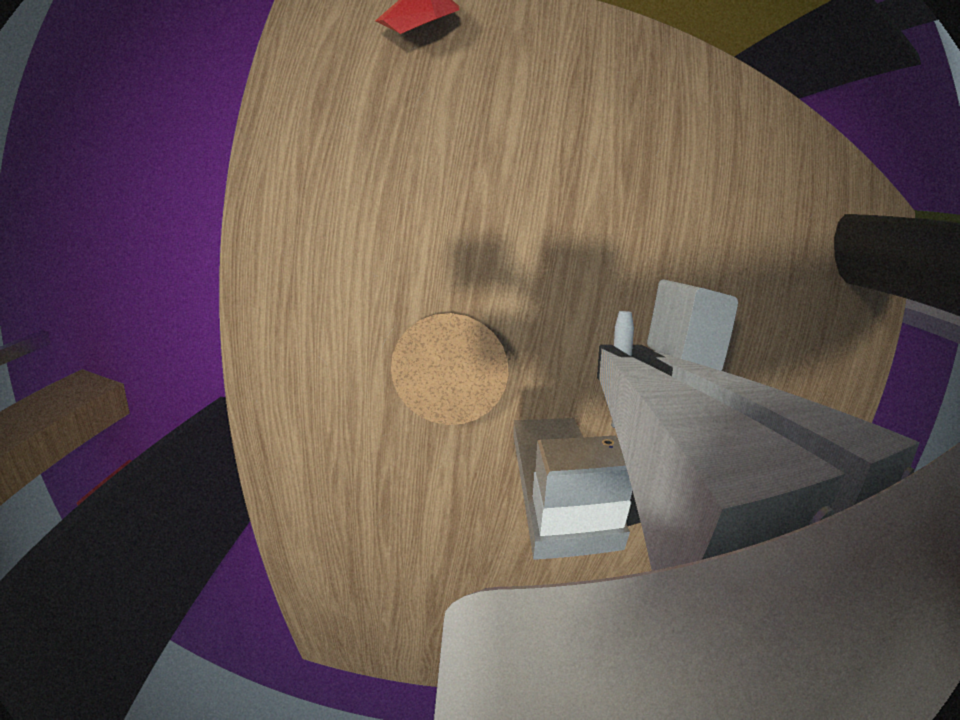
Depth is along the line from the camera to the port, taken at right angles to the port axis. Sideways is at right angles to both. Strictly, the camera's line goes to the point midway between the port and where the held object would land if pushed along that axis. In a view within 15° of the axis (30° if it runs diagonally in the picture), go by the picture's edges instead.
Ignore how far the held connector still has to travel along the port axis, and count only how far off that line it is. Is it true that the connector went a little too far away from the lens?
No

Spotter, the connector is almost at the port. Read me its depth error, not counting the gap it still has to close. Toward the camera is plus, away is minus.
+3.9 mm

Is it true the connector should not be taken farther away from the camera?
No

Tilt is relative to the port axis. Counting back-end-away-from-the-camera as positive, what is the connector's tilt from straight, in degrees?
3 degrees

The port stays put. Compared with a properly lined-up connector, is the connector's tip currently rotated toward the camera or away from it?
The tip is rotated 3° toward the camera.

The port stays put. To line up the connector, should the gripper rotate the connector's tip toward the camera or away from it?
Rotate the tip 3° away from the camera.

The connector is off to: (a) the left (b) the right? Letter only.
b

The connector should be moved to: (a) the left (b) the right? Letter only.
a

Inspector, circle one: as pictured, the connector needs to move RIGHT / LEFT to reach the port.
Left
